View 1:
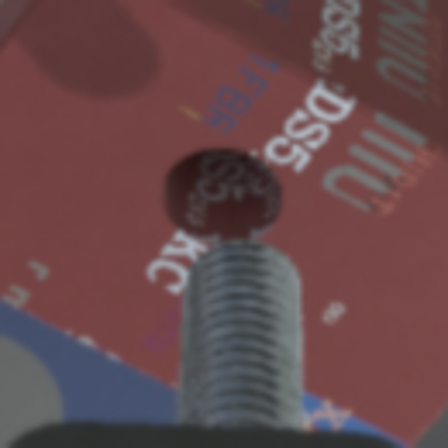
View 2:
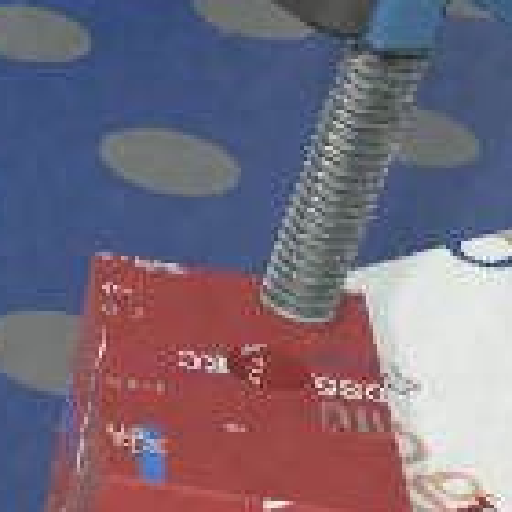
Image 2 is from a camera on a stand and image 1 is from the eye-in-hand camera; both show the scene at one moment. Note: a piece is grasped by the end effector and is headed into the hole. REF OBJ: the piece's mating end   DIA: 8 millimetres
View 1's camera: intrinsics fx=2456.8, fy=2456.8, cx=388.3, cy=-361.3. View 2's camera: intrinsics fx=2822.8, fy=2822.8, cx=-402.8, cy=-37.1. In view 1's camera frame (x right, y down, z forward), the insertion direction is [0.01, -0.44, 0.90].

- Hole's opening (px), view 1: [222, 196]
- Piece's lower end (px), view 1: [241, 284]
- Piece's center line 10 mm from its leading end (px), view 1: [240, 378]
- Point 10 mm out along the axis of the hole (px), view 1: [211, 292]
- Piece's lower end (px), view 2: [296, 304]
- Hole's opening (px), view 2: [268, 368]
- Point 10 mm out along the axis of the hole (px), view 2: [287, 285]
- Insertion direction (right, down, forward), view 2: [-0.09, 0.91, 0.41]
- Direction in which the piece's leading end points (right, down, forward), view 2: [-0.20, 0.89, 0.42]
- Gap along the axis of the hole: 9.0 mm
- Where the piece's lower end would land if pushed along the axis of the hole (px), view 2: [279, 378]
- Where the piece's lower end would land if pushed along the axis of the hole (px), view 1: [249, 198]
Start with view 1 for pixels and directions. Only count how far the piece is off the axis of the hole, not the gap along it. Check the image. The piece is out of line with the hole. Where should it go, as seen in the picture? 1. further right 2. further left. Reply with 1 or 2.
2
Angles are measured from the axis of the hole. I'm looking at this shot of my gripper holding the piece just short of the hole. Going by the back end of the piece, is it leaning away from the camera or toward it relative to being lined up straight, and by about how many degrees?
Toward the camera, 5°
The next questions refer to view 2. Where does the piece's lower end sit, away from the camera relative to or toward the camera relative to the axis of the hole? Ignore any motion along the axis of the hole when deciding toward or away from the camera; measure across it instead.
Toward
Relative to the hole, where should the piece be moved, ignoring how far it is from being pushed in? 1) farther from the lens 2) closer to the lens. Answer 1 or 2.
1
